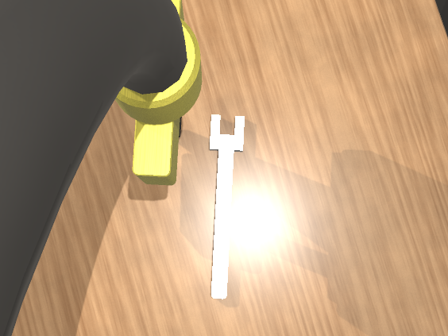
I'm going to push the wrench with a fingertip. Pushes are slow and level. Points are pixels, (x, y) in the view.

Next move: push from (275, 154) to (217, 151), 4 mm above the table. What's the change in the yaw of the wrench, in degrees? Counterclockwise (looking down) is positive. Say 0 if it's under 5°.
17
